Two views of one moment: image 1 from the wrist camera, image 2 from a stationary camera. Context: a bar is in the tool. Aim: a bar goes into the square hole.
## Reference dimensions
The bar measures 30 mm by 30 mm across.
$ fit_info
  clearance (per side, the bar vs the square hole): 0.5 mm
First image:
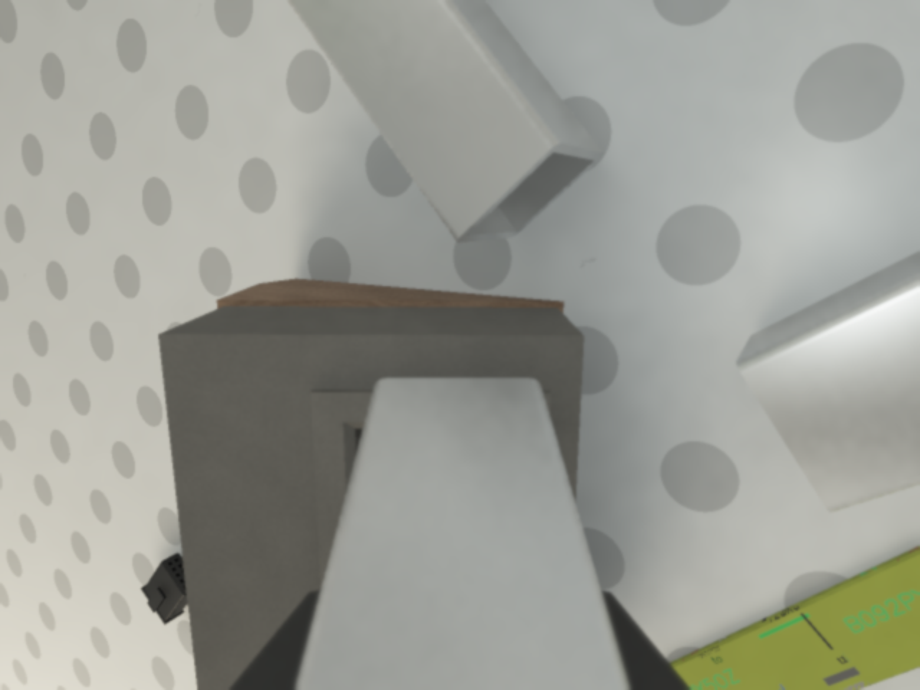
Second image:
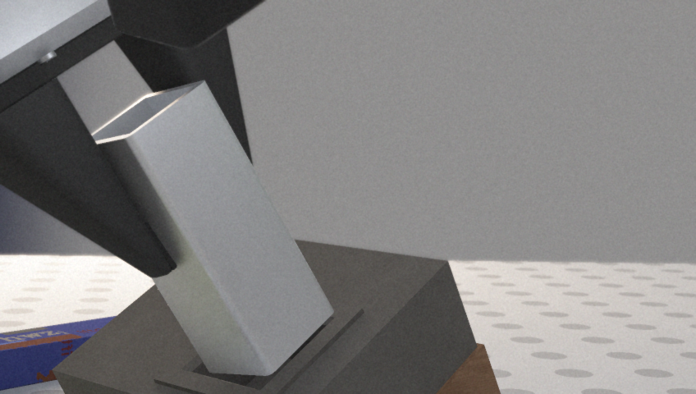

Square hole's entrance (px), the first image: [431, 502]
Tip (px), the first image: [457, 450]
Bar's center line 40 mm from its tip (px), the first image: [459, 624]
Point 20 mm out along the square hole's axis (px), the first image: [426, 557]
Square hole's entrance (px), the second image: [257, 343]
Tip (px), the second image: [271, 341]
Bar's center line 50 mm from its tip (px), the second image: [185, 195]
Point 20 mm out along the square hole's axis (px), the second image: [233, 289]
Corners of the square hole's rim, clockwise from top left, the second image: [189, 366], [255, 306], [325, 320], [259, 385]
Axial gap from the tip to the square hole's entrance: 8.0 mm
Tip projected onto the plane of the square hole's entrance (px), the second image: [280, 362]
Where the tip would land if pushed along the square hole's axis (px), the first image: [457, 434]
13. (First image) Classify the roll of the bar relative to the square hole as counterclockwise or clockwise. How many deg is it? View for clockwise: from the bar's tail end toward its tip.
0.0°
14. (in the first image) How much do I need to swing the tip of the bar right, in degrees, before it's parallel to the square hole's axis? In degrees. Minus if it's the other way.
1.2
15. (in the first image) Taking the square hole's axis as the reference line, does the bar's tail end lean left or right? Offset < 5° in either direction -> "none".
none
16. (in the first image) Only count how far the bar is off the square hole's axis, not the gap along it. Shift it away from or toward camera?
Away
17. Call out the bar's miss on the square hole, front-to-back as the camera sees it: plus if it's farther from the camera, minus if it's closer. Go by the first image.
-15.2 mm
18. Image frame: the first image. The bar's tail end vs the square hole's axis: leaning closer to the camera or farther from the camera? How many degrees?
Farther, 10.2°
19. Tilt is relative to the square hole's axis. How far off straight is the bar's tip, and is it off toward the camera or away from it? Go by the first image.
10.2°, toward the camera
